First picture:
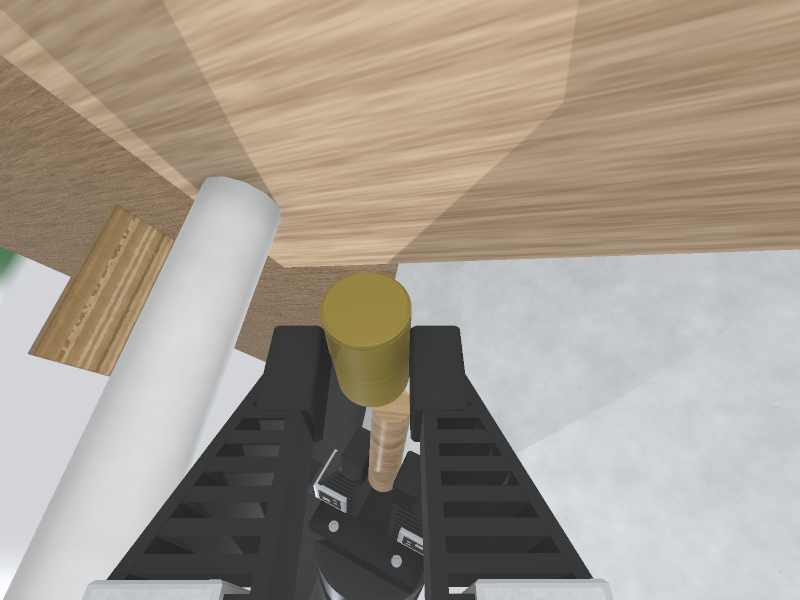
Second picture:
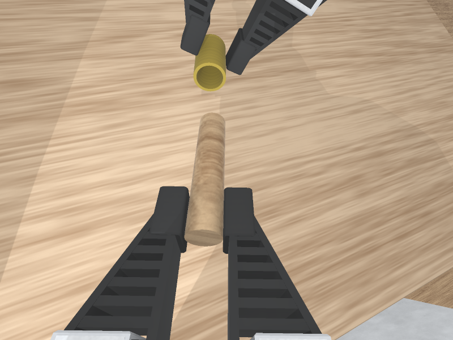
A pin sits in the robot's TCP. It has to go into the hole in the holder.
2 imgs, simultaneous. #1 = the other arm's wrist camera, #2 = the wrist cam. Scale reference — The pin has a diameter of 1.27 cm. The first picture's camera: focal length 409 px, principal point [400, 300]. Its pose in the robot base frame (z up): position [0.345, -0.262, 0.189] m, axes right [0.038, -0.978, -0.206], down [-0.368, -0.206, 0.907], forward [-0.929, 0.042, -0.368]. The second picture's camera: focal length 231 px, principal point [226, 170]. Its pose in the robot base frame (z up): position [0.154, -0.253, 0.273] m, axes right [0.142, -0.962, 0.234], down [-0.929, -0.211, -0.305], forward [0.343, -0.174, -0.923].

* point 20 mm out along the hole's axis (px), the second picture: [208, 102]
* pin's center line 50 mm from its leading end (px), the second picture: [205, 210]
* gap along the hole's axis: 28.6 mm
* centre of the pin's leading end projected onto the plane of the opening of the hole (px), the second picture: [213, 86]
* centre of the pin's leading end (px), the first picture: [392, 403]
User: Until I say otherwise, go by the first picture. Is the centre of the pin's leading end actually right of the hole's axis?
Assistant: yes
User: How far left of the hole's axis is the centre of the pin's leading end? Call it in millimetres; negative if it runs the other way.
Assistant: -4.5
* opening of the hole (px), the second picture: [209, 77]
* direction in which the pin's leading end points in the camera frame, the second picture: [0.01, -0.76, 0.65]
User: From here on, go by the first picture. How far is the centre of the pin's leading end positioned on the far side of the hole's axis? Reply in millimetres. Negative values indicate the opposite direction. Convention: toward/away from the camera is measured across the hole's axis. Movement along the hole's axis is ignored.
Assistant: 3.6
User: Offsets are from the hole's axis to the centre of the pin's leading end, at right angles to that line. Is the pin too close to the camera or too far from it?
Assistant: Too far
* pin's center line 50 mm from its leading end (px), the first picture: [384, 466]
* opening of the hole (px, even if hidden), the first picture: [373, 373]
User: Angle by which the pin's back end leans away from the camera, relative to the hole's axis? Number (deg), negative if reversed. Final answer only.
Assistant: -6
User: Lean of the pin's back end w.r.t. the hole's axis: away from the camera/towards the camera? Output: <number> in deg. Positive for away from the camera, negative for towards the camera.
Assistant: -6
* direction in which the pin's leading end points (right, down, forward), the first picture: [0.08, -0.69, -0.72]
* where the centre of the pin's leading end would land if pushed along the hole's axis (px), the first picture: [390, 359]
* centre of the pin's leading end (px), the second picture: [212, 123]
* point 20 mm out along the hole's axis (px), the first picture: [377, 404]
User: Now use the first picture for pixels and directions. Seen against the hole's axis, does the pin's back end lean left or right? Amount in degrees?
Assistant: left, 5 deg
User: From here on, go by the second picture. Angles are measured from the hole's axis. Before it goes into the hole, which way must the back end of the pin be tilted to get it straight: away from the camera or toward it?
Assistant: The back end must be tilted 8° away from the camera.
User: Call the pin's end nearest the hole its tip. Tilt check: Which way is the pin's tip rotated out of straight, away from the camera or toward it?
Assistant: The tip is rotated 8° away from the camera.
